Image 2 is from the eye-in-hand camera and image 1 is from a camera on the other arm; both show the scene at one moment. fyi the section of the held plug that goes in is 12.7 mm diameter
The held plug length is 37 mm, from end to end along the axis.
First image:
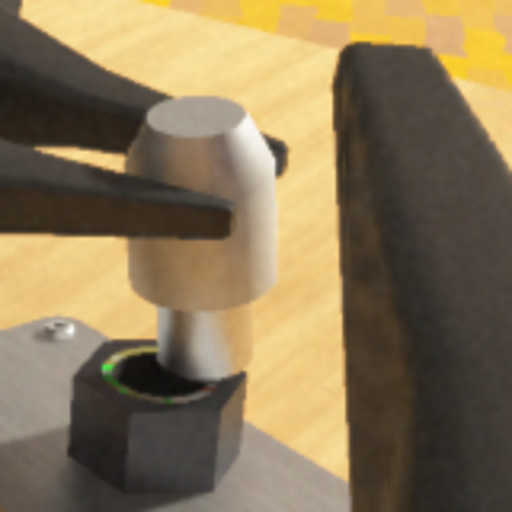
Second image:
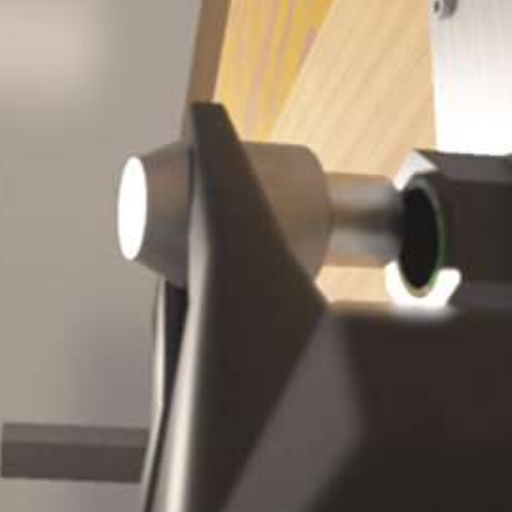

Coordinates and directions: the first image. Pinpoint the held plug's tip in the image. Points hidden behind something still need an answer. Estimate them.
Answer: (206, 367)

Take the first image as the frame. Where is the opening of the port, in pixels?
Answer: (161, 374)

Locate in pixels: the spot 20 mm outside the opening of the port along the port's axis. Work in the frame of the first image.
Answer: (173, 237)

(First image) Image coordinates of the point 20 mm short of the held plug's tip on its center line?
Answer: (201, 234)

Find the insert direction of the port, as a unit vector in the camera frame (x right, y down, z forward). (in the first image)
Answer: [-0.06, 0.92, 0.39]

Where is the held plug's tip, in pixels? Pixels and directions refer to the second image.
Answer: (392, 222)

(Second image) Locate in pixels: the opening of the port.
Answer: (416, 237)

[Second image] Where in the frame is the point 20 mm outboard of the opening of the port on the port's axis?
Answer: (264, 229)

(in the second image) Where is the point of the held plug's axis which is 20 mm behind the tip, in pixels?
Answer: (254, 214)

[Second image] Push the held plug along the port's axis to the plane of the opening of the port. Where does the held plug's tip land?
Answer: (397, 222)

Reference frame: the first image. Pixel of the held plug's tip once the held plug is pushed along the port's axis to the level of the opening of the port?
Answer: (205, 372)

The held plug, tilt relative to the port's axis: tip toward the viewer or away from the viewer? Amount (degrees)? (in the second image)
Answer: 8 deg away

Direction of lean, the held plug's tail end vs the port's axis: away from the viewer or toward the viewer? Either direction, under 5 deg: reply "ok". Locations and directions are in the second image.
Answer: toward

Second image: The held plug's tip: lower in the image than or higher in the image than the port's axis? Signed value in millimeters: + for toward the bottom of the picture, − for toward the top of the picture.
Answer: -1.9

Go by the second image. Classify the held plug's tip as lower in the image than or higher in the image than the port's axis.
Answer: higher

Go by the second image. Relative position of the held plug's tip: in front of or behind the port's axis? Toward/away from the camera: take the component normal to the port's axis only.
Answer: behind

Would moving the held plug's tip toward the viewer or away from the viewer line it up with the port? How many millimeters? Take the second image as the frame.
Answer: 5.9 mm toward

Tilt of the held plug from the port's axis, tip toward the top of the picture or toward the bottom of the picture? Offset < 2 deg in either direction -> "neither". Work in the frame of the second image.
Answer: neither

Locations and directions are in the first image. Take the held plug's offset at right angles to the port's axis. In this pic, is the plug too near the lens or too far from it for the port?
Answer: Too far

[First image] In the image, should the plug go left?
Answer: Yes

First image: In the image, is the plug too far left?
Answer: No
